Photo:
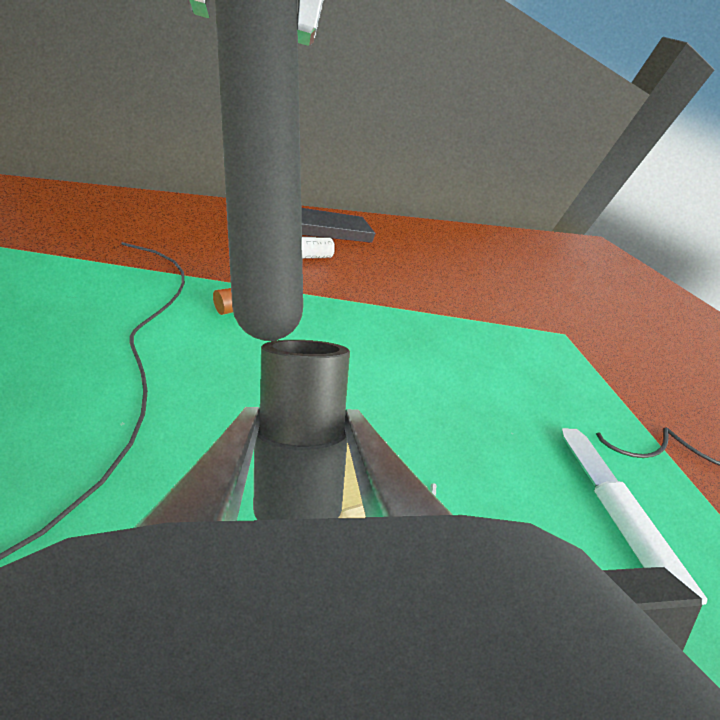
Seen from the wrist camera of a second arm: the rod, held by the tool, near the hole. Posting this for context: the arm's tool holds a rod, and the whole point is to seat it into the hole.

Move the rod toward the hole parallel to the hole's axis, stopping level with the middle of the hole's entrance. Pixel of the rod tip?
(269, 347)
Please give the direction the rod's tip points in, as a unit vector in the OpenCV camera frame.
[0.00, 0.98, 0.17]
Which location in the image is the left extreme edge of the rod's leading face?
(262, 340)
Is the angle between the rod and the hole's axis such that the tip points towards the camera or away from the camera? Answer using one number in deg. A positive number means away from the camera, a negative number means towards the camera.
-4
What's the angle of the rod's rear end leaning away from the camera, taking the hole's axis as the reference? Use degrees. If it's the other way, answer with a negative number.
4
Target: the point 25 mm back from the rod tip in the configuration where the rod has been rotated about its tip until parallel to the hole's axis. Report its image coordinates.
(272, 253)
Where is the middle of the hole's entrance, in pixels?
(306, 347)
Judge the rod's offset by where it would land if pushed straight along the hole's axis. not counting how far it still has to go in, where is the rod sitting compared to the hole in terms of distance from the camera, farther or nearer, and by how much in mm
nearer, 3 mm
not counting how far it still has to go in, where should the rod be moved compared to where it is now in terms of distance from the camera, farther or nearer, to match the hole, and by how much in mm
farther, 3 mm
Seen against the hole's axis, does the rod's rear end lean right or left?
Left
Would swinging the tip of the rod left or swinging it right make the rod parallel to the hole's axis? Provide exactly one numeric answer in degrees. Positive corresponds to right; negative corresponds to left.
-4
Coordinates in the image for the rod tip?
(269, 340)
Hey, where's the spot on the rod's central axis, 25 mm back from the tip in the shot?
(266, 254)
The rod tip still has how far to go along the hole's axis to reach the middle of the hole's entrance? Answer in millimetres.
2 mm
